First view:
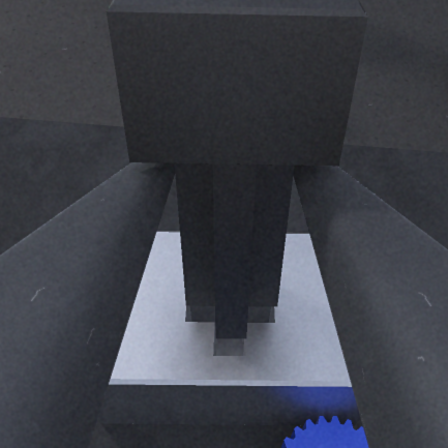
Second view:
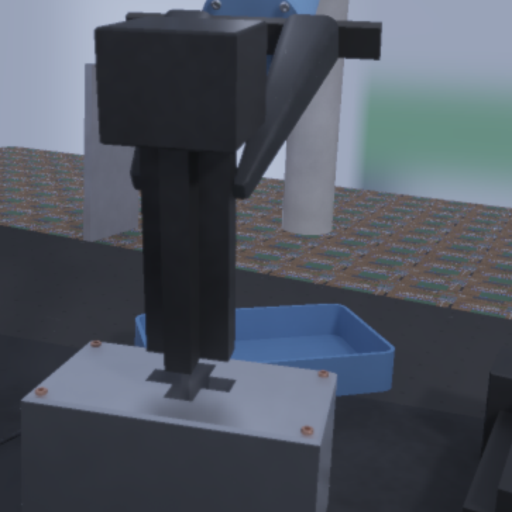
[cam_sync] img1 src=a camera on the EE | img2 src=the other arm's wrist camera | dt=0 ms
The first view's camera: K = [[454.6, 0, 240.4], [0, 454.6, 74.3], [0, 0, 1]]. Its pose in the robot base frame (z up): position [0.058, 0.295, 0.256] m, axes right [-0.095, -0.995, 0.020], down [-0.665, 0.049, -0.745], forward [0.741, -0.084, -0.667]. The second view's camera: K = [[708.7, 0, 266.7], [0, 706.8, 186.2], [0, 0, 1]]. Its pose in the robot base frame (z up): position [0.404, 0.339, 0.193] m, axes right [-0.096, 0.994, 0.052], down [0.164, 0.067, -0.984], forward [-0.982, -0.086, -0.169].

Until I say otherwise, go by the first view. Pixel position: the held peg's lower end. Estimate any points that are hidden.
[232, 292]
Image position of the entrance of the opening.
[230, 306]
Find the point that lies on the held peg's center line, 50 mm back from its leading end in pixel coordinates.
[233, 205]
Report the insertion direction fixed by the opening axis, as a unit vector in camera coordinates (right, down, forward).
[-0.02, 0.75, 0.67]
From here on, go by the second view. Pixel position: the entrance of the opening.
[191, 380]
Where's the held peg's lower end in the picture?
[190, 350]
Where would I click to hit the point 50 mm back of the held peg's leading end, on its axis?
[189, 236]
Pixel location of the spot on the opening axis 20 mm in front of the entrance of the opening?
[192, 334]
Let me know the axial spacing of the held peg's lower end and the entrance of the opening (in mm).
13 mm
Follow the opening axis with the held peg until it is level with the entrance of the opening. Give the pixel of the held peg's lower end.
[189, 380]
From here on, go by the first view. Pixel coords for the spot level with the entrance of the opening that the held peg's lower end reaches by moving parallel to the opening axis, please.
[231, 306]
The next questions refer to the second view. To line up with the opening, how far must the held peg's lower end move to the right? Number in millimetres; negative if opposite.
1
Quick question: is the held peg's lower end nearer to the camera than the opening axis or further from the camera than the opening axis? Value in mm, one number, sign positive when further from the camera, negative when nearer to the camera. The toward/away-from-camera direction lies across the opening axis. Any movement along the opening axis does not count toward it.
0
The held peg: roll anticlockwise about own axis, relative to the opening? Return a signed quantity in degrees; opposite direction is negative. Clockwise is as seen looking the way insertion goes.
0
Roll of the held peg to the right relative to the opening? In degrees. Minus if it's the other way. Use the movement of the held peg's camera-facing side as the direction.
0
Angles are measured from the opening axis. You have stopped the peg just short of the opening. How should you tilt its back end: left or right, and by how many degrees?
Right, 2°
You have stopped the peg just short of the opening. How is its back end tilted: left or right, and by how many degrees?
Left, 2°
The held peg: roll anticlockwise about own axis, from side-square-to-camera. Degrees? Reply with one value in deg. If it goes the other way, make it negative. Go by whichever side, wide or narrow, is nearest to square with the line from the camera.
-18
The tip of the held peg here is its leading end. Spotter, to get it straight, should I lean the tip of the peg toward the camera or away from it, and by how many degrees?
Toward the camera, 8°
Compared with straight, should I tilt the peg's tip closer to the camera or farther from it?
Closer to the camera.
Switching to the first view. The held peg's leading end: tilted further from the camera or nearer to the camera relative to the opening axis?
Nearer
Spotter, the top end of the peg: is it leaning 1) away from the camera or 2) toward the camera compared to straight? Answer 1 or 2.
1
